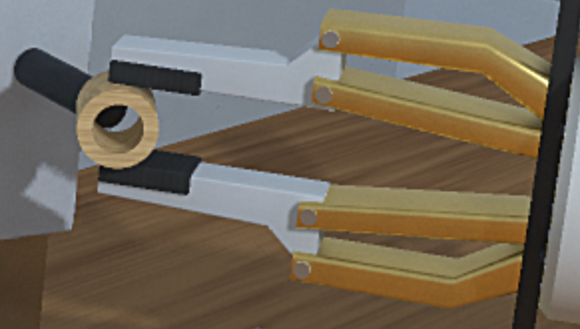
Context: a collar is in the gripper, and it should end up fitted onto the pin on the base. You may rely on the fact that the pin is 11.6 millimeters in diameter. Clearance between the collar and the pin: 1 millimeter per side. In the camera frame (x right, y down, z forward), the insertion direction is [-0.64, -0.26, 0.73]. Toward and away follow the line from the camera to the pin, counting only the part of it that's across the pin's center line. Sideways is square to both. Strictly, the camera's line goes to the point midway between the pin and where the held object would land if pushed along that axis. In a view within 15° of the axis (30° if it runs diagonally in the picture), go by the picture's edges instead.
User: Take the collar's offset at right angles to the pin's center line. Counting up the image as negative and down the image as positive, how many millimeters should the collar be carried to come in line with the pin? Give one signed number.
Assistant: +1 mm
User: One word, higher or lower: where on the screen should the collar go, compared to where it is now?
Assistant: lower
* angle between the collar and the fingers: 76°
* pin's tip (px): [112, 109]
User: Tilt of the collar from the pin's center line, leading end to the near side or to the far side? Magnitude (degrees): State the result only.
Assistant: 29° to the far side
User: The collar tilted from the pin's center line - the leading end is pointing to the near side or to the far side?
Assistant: far side
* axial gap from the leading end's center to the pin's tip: 0.9 cm
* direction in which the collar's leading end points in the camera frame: [-0.15, -0.24, 0.96]
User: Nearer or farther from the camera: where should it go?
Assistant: farther
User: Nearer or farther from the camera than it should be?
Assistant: nearer
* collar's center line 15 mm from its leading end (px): [117, 123]
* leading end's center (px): [116, 107]
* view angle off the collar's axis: 16°
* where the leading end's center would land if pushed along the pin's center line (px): [99, 98]
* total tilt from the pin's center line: 31°
